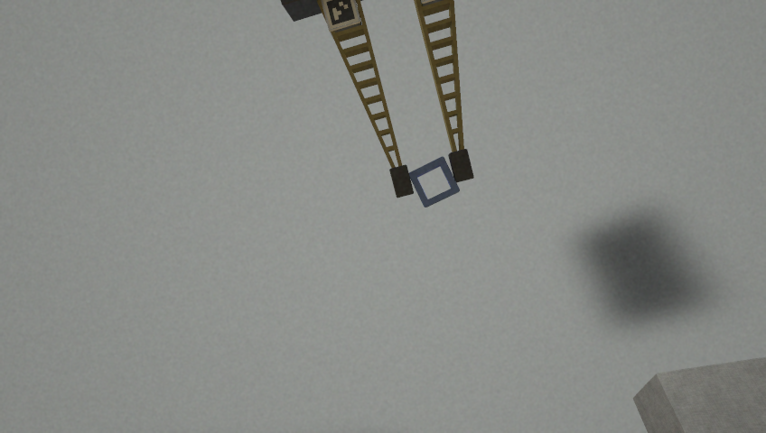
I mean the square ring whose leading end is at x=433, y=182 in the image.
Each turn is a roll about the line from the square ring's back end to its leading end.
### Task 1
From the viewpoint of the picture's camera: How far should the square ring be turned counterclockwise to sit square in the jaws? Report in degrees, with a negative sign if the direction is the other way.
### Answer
-11
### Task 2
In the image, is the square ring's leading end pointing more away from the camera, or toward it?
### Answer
Toward
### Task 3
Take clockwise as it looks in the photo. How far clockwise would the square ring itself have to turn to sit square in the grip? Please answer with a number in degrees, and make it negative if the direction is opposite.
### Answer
11
